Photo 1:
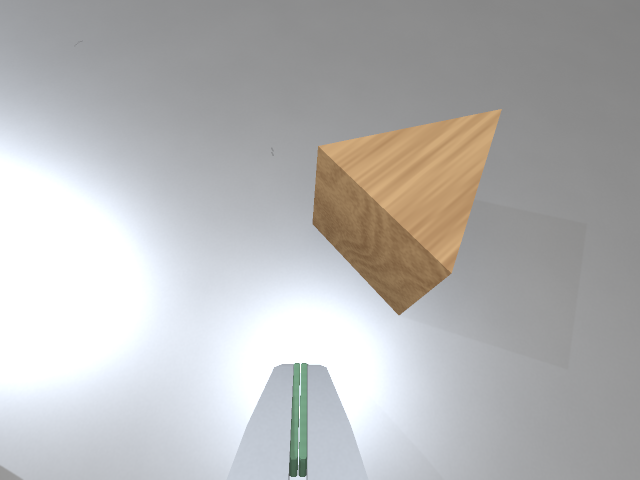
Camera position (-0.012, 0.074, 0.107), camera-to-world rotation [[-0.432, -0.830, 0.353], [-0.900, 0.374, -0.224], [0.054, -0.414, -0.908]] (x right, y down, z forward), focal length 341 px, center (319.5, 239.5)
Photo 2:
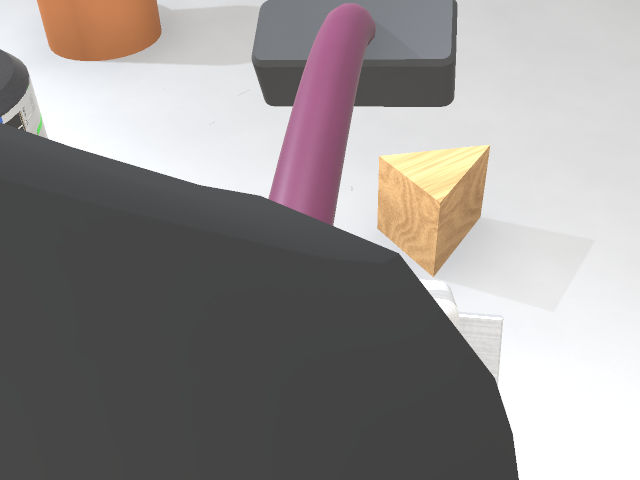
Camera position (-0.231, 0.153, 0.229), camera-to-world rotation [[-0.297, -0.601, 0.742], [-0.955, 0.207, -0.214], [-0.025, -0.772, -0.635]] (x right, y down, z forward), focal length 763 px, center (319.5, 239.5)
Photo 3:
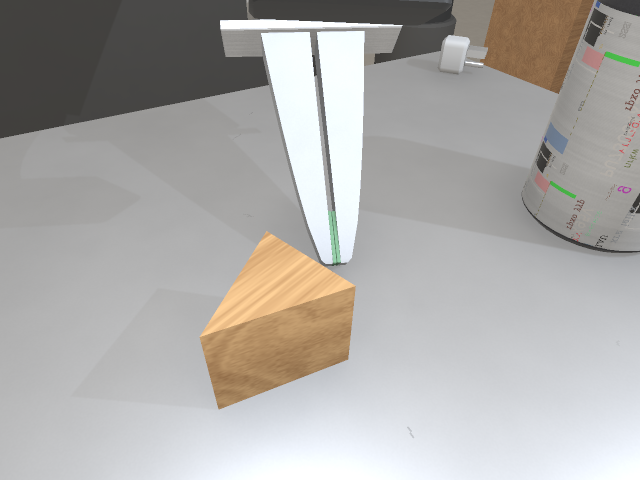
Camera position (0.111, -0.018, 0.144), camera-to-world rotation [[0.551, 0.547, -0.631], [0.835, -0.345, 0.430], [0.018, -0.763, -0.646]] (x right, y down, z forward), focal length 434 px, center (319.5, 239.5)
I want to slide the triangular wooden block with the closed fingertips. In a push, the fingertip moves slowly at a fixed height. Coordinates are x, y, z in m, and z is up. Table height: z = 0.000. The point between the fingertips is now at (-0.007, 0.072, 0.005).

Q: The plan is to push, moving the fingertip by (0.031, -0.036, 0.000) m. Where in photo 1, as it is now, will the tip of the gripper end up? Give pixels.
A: (360, 232)

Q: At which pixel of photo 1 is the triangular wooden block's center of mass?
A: (401, 211)

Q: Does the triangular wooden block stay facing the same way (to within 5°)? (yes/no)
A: no

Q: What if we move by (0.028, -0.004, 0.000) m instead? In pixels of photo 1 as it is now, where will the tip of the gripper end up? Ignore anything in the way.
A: (274, 278)

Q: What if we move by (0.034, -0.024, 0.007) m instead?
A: (326, 229)
